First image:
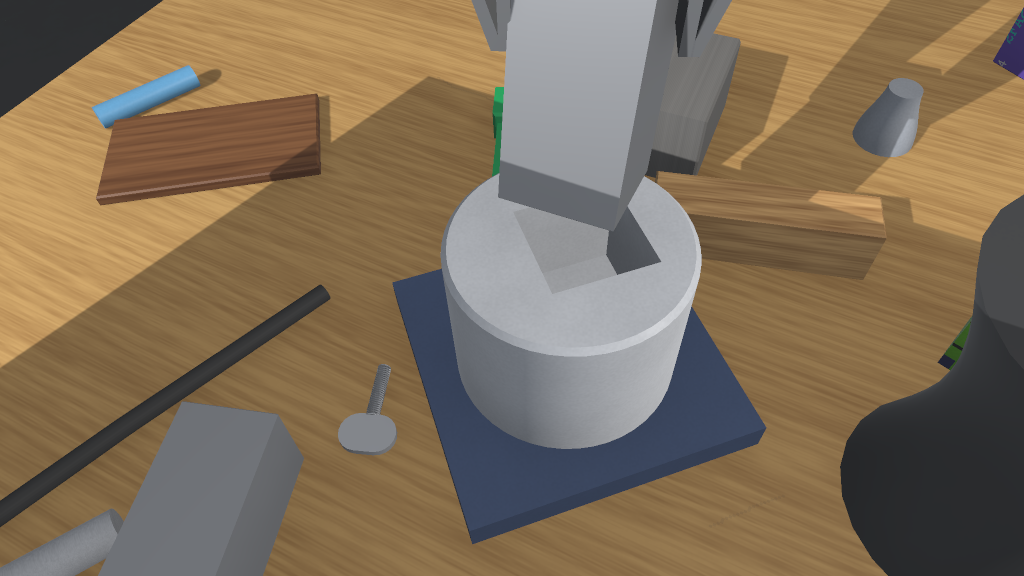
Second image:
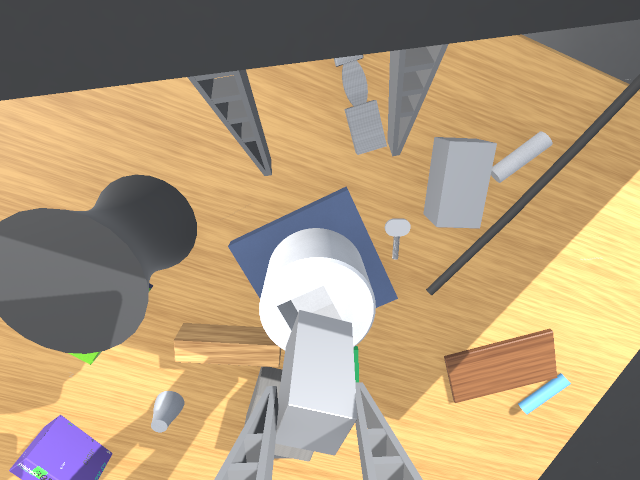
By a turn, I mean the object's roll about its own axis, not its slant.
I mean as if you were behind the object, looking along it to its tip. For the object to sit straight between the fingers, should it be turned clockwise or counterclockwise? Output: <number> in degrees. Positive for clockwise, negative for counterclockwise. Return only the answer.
-18.5
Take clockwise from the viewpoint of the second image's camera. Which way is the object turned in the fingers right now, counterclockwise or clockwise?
clockwise
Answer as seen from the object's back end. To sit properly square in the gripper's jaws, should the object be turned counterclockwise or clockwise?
counterclockwise
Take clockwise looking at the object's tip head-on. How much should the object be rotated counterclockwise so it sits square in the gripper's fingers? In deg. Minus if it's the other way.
-18.5
